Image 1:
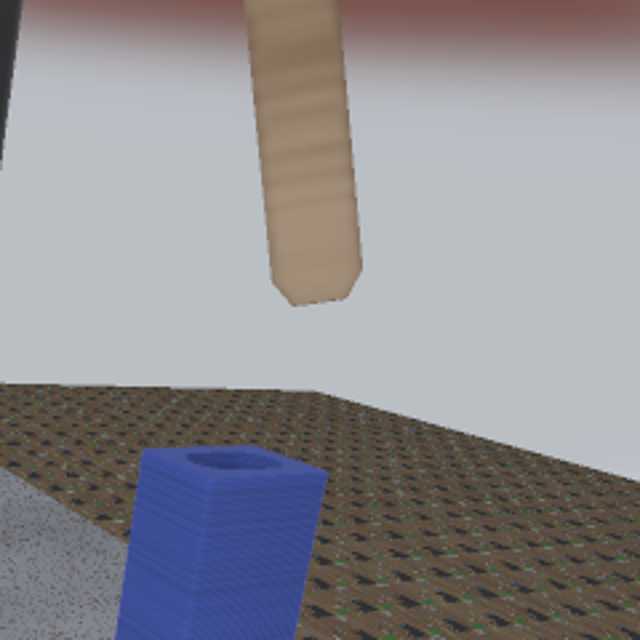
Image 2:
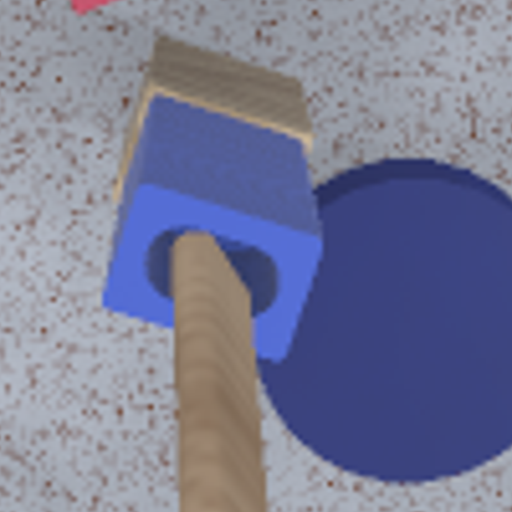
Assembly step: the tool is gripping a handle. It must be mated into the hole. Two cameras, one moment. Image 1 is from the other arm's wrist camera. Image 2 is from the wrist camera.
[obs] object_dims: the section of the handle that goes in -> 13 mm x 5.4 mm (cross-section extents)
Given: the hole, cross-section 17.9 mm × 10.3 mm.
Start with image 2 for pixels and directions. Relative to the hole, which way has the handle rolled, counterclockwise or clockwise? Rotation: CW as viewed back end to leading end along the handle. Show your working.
Across its leading end, its midline runs from (198, 264) to (222, 252)
Matched to the hole, that would run from (206, 269) to (214, 247)
So it's rolled about 43° clockwise
Answer: clockwise

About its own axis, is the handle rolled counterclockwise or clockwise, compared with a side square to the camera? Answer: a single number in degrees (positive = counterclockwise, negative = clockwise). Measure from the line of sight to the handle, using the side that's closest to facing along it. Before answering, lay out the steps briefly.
Across its leading end, its midline runs from (198, 264) to (222, 252)
Square to the camera, that would run from (196, 259) to (224, 257)
So it's rolled about 27° counterclockwise
Answer: 27

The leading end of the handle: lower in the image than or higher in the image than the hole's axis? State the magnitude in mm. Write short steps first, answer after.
Leading end at (210, 258), hole at (212, 273)
Gap along the axis ≈ 26.7 mm
Pushed straight in, it lands at (210, 205)
Its miss has a component of 68.4 px up in the image
Scale that way ≈ 7.45 px/mm
Offset = 68.4 / 7.45 = 9.2 mm
Answer: higher, 9.2 mm

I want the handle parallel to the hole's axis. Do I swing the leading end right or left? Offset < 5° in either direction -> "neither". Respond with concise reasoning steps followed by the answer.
Leading end at (210, 258)
30 mm back along its center line: (218, 407)
If it were straight, that would be at (210, 333)
The difference has a component of 9.0 px right
At about 9.59 px/mm, that's 9.0 / 9.59 = 0.9 mm
Its back end leans asin(0.9 / 30) = 2° that way, so its leading end points left
Answer: neither

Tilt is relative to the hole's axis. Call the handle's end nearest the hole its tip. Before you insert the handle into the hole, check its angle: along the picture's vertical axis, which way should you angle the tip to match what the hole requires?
Down

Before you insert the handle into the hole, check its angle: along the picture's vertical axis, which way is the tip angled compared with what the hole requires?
Up

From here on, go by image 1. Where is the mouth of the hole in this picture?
(234, 460)

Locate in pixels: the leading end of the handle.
(319, 302)

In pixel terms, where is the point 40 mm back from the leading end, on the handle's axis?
(293, 26)

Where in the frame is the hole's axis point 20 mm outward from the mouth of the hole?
(255, 337)

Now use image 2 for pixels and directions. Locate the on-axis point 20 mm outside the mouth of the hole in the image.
(212, 317)

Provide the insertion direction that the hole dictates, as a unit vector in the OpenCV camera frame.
[0.01, -0.31, 0.95]

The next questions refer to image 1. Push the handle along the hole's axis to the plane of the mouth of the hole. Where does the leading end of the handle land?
(286, 474)

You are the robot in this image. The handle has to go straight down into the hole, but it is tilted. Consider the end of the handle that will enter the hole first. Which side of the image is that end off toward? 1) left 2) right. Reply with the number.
2

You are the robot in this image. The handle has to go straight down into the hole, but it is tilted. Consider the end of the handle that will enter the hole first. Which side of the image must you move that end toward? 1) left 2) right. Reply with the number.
1
